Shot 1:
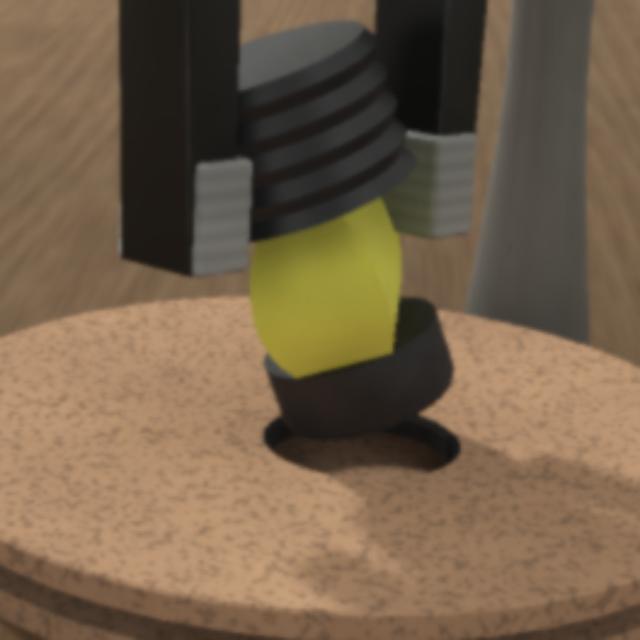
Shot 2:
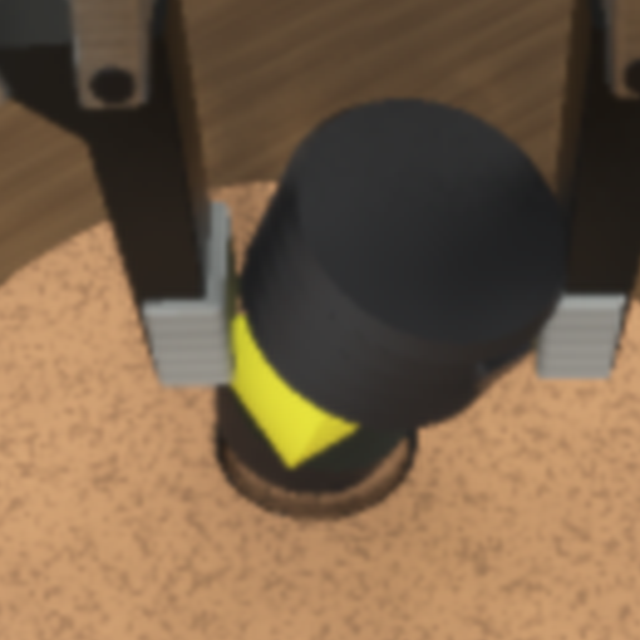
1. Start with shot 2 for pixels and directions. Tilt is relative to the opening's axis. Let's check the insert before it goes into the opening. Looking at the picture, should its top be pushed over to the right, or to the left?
Left
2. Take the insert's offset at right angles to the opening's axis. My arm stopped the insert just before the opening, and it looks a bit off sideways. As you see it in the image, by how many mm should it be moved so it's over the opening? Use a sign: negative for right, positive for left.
-1.6 mm
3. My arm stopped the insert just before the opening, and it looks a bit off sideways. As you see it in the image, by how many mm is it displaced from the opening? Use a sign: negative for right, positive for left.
+1.6 mm
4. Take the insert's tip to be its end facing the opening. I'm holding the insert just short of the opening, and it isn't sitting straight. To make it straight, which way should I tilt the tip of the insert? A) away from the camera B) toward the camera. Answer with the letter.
B
